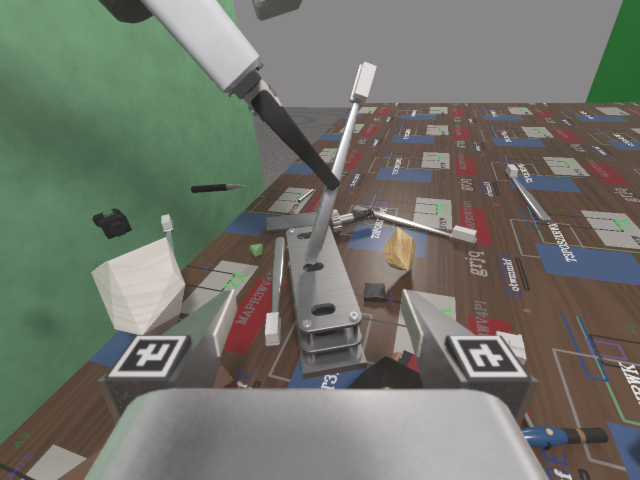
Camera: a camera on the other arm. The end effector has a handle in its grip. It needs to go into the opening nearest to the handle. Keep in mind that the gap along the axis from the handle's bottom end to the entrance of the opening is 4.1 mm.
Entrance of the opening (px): [313, 266]
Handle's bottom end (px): [310, 263]
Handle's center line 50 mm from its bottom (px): [328, 199]
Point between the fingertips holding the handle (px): [333, 183]
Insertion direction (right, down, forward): [0.06, 0.83, 0.55]
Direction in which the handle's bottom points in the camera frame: [-0.28, 0.96, 0.10]
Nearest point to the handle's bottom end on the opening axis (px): [313, 262]
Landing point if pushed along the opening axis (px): [310, 267]
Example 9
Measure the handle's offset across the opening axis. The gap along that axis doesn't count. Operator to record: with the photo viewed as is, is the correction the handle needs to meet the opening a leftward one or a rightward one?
Rightward
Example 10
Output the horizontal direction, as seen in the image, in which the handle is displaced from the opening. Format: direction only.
left
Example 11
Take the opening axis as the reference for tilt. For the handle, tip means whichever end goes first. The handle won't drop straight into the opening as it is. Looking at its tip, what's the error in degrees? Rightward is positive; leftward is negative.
-21°
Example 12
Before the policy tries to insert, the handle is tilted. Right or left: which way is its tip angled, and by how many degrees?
Left, 21 degrees
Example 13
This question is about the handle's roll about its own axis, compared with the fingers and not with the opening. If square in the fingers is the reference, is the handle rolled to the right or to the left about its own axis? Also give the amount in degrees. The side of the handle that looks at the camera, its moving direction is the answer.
Left, 7°
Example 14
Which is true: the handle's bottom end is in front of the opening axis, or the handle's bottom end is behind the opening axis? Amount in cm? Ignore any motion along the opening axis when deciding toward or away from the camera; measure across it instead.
In front, 0.1 cm
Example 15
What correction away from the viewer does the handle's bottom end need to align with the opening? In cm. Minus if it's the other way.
0.1
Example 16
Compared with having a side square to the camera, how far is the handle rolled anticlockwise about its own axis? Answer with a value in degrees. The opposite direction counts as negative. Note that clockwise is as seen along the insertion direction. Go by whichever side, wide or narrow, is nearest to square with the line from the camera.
9
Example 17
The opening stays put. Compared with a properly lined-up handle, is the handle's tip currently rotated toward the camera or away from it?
The tip is rotated 26° toward the camera.
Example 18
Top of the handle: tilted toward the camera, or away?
Away
